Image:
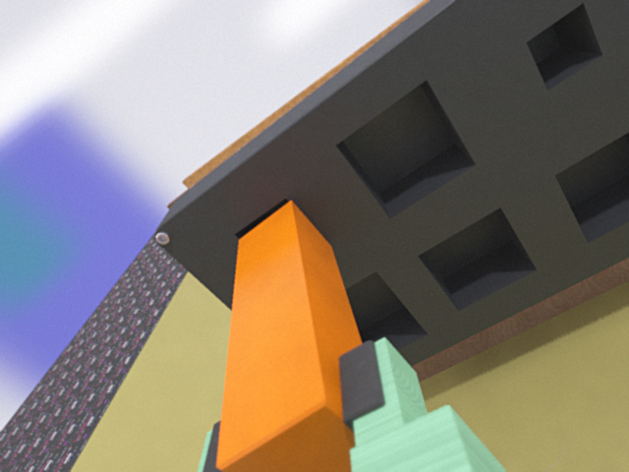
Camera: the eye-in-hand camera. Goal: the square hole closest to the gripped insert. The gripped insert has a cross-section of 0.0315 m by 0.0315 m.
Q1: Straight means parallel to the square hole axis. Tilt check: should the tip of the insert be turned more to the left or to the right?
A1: right
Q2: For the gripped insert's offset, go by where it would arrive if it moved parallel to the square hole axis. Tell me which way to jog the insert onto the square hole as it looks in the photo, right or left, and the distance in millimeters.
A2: Left, 3 millimeters
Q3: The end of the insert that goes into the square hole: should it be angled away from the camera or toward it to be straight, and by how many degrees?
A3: Toward the camera, 3°
